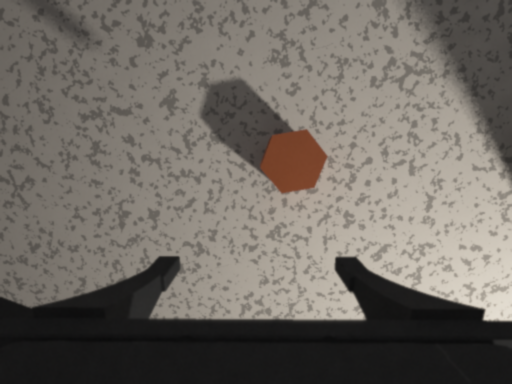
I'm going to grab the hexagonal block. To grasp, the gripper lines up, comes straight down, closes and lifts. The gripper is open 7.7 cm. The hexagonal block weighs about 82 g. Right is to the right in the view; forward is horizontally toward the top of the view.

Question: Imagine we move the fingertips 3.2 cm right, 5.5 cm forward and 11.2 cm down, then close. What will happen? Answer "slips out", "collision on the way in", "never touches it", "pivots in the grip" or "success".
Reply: success

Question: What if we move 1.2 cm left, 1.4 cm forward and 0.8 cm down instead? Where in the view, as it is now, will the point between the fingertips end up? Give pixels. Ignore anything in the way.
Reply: (235, 231)

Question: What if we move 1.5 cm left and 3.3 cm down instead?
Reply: (234, 237)
